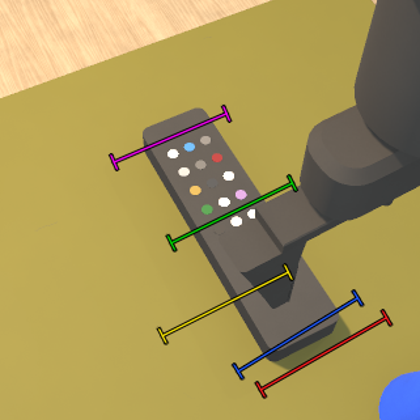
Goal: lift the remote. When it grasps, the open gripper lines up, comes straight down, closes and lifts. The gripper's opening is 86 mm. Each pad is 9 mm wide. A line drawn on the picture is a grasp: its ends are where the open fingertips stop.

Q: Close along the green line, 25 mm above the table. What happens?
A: The fingers miss it, and close on air.
